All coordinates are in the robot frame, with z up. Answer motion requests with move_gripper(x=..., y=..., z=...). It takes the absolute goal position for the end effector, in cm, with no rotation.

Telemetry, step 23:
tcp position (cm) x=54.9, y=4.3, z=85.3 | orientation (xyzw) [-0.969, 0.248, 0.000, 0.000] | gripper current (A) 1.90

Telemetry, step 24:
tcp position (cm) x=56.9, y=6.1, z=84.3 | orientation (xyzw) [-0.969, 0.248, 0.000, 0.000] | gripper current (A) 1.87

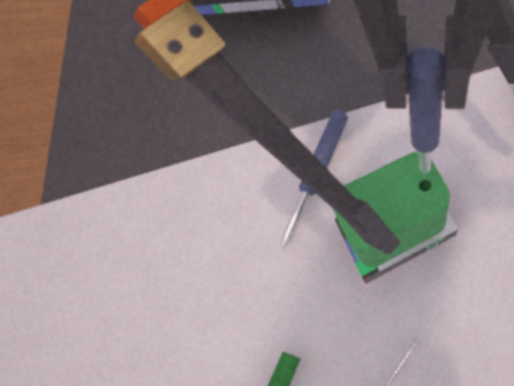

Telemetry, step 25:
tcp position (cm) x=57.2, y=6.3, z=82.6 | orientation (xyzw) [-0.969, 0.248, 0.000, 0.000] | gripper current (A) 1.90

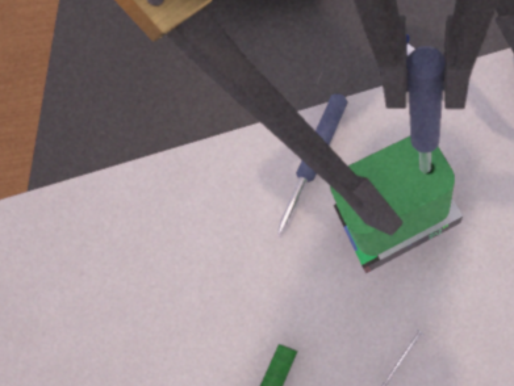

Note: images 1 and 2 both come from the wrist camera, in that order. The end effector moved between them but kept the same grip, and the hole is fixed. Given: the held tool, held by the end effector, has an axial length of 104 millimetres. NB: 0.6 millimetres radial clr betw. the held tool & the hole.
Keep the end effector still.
move_gripper(x=57.2, y=6.3, z=82.6)
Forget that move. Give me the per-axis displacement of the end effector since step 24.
x=0.3, y=0.2, z=-1.7
